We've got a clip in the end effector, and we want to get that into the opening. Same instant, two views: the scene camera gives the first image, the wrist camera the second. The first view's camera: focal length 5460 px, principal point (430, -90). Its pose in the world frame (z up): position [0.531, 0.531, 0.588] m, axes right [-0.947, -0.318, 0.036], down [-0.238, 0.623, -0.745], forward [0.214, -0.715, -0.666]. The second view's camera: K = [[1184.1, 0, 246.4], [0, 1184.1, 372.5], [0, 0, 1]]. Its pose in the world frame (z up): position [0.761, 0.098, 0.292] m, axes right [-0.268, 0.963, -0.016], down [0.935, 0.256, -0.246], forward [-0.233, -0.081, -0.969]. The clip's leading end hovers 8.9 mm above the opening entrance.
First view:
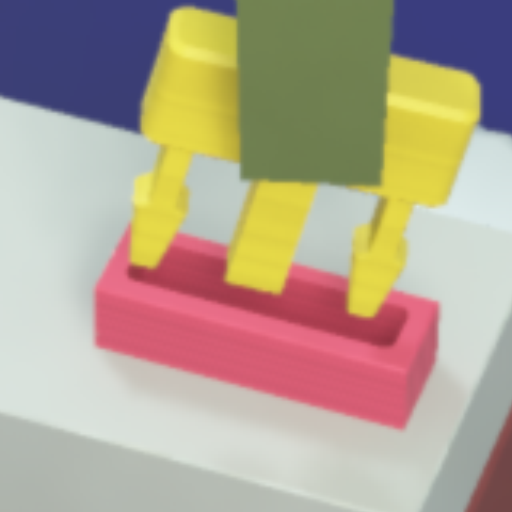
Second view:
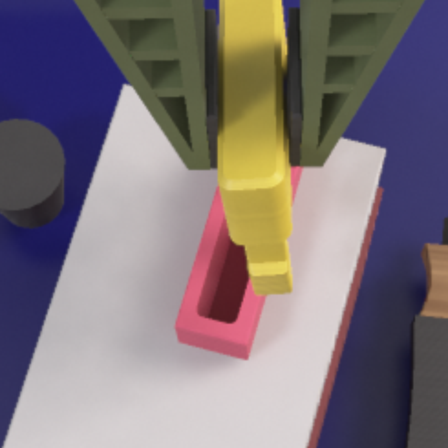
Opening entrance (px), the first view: (267, 293)
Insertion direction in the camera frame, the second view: [0.02, 0.25, 0.97]
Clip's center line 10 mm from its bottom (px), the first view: (273, 214)
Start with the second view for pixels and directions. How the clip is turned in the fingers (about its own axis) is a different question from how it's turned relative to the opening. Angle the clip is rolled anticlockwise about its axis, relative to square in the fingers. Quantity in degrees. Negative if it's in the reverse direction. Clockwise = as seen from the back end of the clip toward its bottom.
-1
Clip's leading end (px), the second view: (272, 216)
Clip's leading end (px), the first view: (253, 273)
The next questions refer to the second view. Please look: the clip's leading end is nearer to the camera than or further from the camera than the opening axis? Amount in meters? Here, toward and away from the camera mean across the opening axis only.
Nearer, 0.0016 m
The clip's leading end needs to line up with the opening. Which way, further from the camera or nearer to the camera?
Further
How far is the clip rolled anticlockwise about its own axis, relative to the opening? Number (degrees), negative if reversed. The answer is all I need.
+17
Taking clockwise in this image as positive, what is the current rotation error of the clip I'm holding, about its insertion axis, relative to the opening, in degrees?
-17°
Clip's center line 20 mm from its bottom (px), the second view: (260, 143)
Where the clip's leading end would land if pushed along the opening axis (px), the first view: (252, 323)
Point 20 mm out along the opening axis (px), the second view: (239, 183)
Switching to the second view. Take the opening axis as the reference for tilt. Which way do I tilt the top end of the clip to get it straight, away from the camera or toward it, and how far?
Toward the camera, 14 degrees
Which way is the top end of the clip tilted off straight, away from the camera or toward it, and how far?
Away from the camera, 14 degrees
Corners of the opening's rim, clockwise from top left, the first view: (144, 237), (411, 309), (392, 350), (122, 277)
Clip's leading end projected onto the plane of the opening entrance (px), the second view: (272, 235)
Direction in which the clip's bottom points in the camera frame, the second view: [0.11, 0.46, 0.88]
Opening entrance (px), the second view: (242, 227)
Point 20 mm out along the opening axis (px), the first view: (269, 180)
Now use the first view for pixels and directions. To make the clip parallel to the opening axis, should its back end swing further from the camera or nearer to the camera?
Nearer
